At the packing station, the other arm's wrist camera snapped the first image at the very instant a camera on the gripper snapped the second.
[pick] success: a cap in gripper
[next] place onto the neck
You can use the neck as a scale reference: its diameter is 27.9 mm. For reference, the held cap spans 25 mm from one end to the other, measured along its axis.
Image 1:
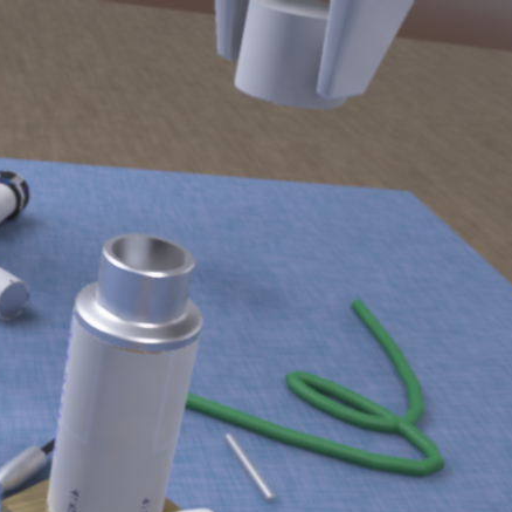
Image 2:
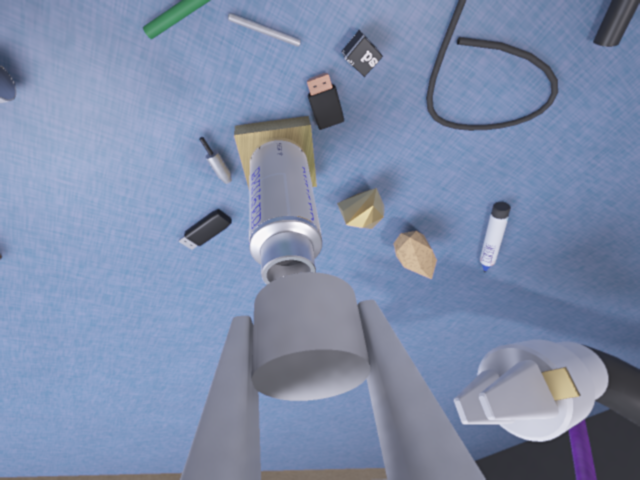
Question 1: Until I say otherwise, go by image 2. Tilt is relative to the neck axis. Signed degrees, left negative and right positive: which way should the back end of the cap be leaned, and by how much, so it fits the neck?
+2°

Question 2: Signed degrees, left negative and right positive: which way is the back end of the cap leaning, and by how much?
-2°

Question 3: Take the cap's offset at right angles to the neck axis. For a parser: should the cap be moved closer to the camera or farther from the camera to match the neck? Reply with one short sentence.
It should be moved farther from the camera.

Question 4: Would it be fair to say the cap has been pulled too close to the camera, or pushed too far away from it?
pulled

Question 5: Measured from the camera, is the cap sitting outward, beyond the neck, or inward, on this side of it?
Inward

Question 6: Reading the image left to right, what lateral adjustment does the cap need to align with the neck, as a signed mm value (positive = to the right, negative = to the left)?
-5.2 mm

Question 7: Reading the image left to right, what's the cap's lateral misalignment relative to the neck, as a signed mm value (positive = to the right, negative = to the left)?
+5.2 mm

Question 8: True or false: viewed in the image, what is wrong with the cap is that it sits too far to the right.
True
